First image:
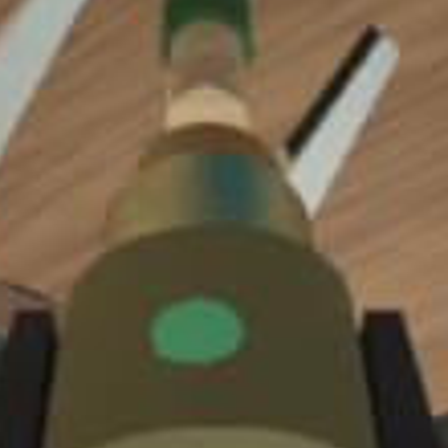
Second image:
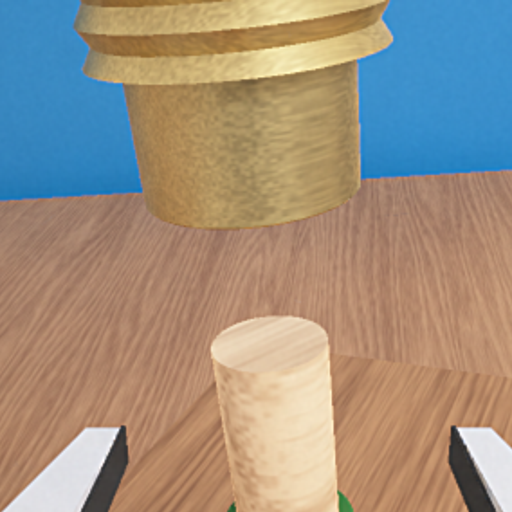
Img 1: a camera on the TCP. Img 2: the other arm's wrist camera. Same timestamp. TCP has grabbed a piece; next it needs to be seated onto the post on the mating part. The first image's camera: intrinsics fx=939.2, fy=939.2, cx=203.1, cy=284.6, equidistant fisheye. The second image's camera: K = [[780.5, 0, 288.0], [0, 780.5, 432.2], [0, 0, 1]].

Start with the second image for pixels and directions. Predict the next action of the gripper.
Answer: It's lined up and straight, so push it straight on.
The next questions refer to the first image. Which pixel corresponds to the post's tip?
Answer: [207, 124]
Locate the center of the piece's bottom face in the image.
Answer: [207, 184]
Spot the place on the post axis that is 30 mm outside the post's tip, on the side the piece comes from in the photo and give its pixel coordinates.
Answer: [207, 209]
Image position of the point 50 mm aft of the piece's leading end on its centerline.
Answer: [208, 379]
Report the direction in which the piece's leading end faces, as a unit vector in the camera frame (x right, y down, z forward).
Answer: [0.00, -0.65, 0.76]
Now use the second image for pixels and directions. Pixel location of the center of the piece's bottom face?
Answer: [253, 191]
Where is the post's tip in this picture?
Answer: [269, 342]
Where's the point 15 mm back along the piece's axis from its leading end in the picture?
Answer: [239, 65]
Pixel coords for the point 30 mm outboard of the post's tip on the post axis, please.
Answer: [245, 127]
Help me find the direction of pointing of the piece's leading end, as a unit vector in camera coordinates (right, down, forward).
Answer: [0.08, 0.82, 0.57]
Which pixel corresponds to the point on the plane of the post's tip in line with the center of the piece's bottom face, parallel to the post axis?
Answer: [269, 342]
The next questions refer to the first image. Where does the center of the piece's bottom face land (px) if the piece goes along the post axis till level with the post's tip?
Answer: [207, 124]
